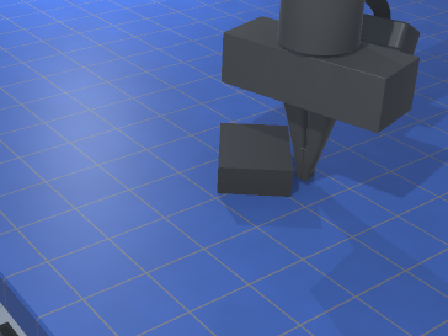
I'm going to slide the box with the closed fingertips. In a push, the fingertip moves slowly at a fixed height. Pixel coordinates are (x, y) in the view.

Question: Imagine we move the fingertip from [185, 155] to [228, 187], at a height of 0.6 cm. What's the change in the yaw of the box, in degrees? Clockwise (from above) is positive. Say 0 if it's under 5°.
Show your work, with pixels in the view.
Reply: In the view, it goes mostly right.
The center of mass is at [254, 158]. Projected to the push's height, it's at [253, 164].
The push's line passes below the center of mass.
Pushing right, below the center of mass, turns it counterclockwise.
Answer: -20
